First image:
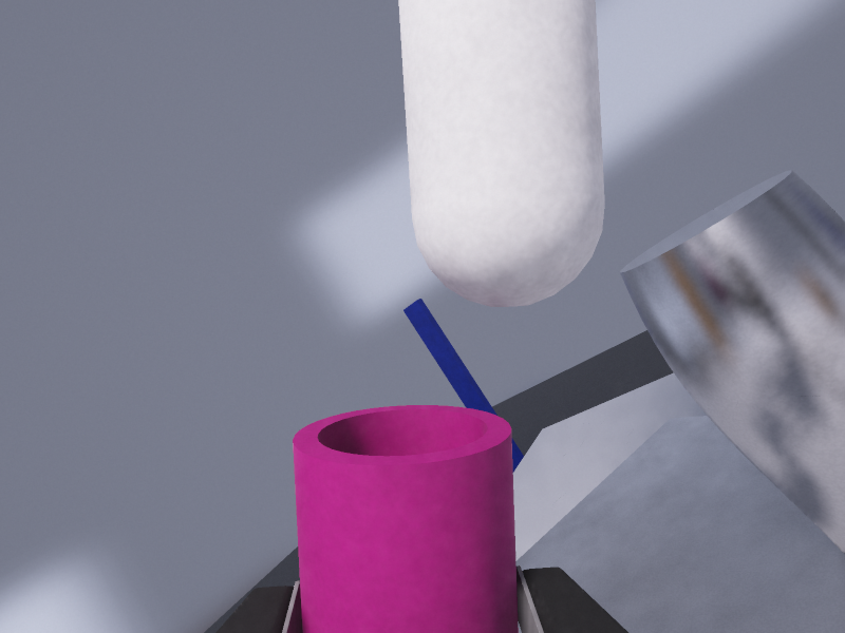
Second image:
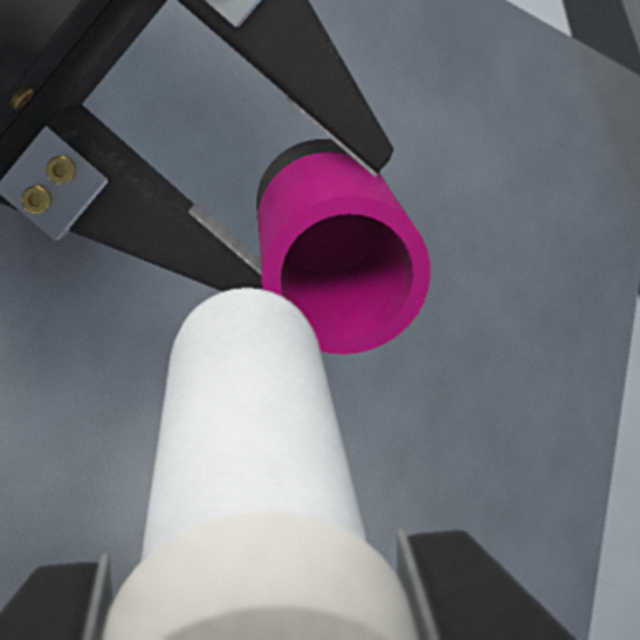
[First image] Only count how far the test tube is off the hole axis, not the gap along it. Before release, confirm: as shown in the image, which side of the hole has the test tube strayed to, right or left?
Right
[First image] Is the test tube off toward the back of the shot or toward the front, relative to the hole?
Toward the front
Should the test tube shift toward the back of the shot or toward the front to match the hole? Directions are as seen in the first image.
Toward the back
